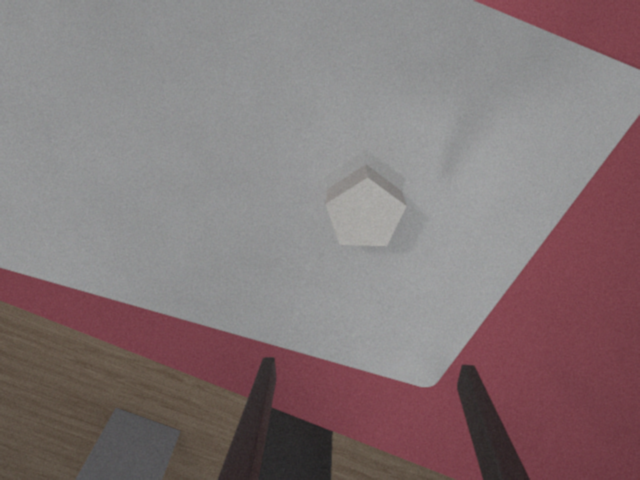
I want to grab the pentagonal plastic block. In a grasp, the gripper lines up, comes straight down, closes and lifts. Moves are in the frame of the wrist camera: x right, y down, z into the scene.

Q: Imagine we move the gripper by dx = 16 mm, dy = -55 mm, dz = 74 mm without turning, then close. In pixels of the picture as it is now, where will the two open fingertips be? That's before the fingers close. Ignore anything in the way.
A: [319, 223] and [440, 226]

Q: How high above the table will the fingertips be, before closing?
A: 3 mm

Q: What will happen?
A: It's held firmly, and lifts cleanly.

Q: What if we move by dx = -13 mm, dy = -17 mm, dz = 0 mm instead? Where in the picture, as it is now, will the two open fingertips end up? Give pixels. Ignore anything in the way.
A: [238, 320] and [420, 326]

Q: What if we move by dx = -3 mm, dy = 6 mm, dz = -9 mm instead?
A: [264, 394] and [460, 403]

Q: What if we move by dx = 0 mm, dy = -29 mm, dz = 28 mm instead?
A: [282, 278] and [436, 282]

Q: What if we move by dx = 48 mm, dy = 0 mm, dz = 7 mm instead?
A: [403, 361] and [580, 368]

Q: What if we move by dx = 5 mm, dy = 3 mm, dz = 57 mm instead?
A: [297, 338] and [428, 342]

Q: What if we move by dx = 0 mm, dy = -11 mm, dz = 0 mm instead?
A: [275, 335] and [459, 342]

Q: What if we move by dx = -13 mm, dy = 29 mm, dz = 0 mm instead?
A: [240, 449] and [423, 458]
